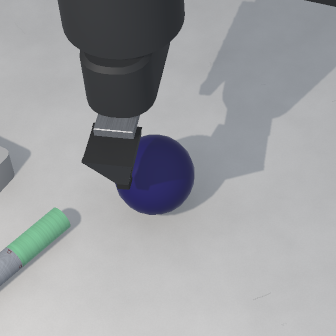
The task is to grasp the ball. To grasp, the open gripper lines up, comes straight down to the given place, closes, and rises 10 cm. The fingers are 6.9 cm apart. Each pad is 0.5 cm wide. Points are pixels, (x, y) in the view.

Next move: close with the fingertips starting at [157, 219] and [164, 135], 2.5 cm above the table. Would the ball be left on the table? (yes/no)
no
